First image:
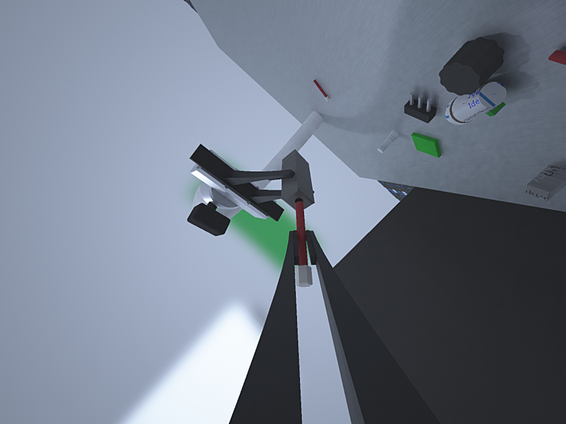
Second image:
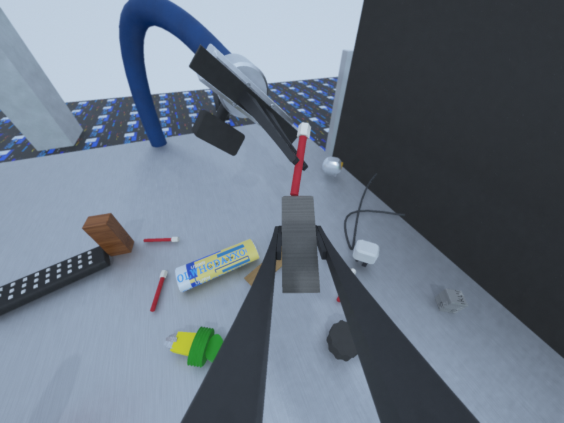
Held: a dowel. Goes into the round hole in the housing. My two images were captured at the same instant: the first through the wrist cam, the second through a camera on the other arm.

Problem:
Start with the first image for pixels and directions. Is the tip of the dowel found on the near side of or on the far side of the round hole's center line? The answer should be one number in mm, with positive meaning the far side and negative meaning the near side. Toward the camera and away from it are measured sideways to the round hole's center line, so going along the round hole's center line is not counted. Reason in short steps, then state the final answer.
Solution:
The first image: tip at (299, 203), round hole at (299, 201)
The second image: tip at (294, 196), round hole at (296, 200)
Let g be the gap along the axis, d the offset away from the first image's camera, and s the offset to the right in the first image
s ≈ 0.1 mm
In the first image it looks 1.4 mm out along the axis: 0.66 g + 0.75 d = 1.4
In the second image it looks -1.4 mm across the axis (right is positive): 0.83 d + 0.56 s = -1.4
Solving: g = 4.1 mm, d = -1.8 mm
Answer: -1.8
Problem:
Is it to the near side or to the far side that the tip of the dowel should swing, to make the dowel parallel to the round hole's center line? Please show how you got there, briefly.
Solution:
If it were straight, the dowel would be seen about 42° from end-on
It's seen about 55° from end-on
Its back end leans 55 - 42 = 13° to the far side, so its tip points to the near side
Answer: Far side
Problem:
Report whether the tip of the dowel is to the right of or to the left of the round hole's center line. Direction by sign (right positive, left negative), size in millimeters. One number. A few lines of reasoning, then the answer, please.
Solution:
Tip at (299, 203), round hole at (299, 201)
Gap along the axis ≈ 4.1 mm
Pushed straight in, it lands at (299, 199)
Its miss has a component of 0.2 px right
Scale that way ≈ 1.39 px/mm
Offset = 0.2 / 1.39 = 0.1 mm
Answer: +0.1
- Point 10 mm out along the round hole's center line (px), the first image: (299, 210)
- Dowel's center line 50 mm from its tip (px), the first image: (303, 274)
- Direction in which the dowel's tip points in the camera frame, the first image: [-0.01, -0.83, 0.55]
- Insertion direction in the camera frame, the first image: [0.01, -0.69, 0.72]
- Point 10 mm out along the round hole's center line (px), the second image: (295, 187)
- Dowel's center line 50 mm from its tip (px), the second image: (303, 132)
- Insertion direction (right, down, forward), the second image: [0.01, 0.92, -0.39]
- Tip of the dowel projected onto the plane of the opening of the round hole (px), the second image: (294, 201)
